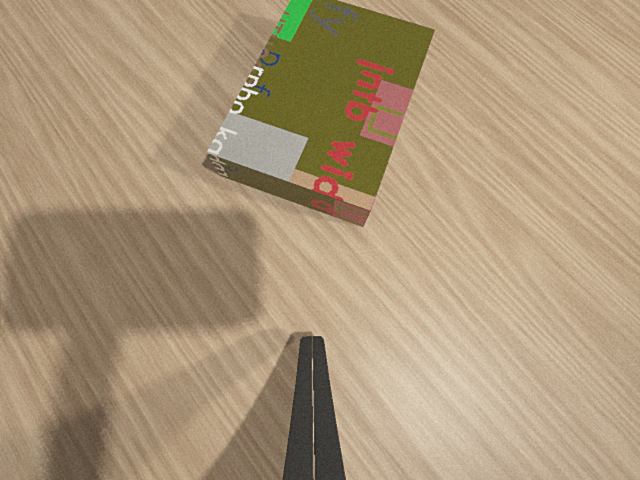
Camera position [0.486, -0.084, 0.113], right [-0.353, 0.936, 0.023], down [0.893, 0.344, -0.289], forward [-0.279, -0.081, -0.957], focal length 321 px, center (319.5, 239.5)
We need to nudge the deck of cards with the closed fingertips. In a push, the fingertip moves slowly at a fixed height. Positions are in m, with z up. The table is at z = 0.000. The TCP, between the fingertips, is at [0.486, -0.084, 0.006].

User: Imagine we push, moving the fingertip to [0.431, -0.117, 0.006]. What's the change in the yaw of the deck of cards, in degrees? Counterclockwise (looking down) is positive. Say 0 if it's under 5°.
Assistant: -8

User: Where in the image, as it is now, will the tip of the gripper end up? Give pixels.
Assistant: [282, 162]

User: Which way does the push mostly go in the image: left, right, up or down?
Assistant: up

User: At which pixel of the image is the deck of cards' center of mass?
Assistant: [328, 102]

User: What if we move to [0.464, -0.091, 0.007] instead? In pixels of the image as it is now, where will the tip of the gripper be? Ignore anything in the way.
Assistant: [314, 266]
